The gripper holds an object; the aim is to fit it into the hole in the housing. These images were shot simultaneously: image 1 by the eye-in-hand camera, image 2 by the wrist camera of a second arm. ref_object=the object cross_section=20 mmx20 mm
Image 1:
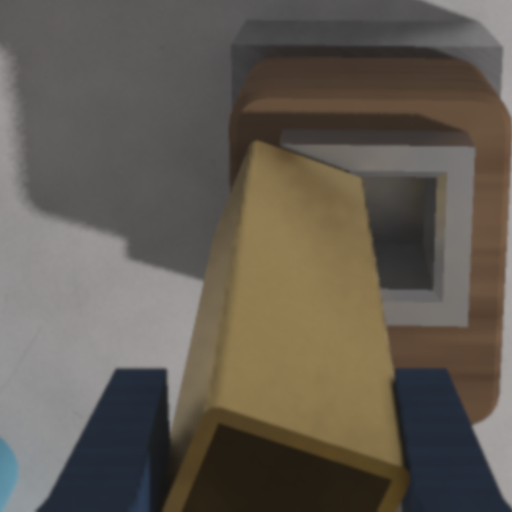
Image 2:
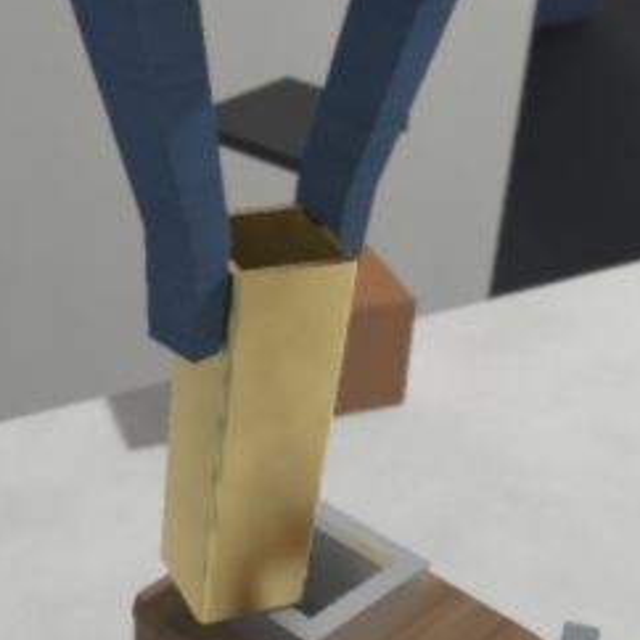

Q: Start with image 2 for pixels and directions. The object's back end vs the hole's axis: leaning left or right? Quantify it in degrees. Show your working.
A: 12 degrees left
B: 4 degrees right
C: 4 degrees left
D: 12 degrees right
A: Tip at [230, 576]
50 mm back along its center line: [259, 329]
If it were straight, that would be at [238, 326]
The difference has a component of 21.3 px right
At about 6.49 px/mm, that's 21.3 / 6.49 = 3.3 mm
Its back end leans asin(3.3 / 50) = 4° that way, so its tip points left
Answer: B
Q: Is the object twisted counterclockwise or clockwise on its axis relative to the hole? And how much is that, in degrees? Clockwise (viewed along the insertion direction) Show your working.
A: Across its tip, its midline runs from [178, 587] to [280, 565]
Matched to the hole, that would run from [189, 599] to [269, 553]
So it's rolled about 21° clockwise
Answer: Clockwise, 21 degrees
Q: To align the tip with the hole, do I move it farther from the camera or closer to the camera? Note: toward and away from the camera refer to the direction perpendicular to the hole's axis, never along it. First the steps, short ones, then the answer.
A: Image 2: tip at [230, 576], hole at [305, 560]
Image 1: tip at [287, 211], hole at [375, 237]
Let g be the gap along the axis, d the offset away from image 2's camera, and s the offset to the right in image 2
s ≈ -13.4 mm
In image 2 it looks -3.9 mm out along the axis: 0.78 g + 0.63 d + 0.02 s = -3.9
In image 1 it looks -5.2 mm out along the axis: 0.41 g - 0.53 d + 0.74 s = -5.2
Solving: g = 1.6 mm, d = -7.7 mm
Answer: Farther
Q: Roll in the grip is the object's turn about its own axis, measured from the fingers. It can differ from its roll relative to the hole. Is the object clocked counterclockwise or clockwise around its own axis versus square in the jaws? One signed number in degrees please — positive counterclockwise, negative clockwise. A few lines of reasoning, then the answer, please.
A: Across its tip, its midline runs from [178, 587] to [280, 565]
Square in the fingers, that would run from [189, 599] to [269, 553]
So it's rolled about 21° clockwise
Answer: -21
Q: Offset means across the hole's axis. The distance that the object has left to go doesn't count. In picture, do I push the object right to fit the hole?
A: Yes
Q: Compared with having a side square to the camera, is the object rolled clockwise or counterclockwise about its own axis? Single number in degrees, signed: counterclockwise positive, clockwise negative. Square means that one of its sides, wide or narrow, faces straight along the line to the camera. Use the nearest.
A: 28
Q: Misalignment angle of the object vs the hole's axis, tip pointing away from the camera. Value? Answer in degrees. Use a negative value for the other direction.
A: 0
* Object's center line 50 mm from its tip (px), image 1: [278, 412]
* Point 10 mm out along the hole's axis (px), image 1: [377, 263]
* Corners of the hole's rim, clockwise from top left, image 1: [314, 178], [438, 180], [434, 294], [314, 292]
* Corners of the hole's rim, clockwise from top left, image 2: [226, 558], [302, 512], [385, 561], [309, 612]
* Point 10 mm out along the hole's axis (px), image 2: [309, 516]
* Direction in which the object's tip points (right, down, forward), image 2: [-0.07, 0.78, 0.63]
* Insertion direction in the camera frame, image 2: [-0.01, 0.78, 0.62]
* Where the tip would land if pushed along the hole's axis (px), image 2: [230, 582]
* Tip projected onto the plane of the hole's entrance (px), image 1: [288, 208]
